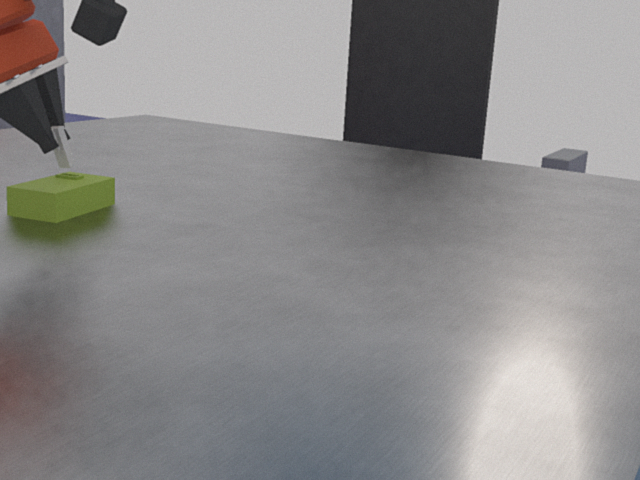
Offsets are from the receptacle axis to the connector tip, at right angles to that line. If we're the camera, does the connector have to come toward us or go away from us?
away from us
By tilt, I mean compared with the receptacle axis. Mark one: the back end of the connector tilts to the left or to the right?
left
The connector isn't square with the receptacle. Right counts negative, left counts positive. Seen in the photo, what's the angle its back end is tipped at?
17°
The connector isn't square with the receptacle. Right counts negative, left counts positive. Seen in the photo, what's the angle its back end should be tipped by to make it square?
-17°
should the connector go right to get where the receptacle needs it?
yes
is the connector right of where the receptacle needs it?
no
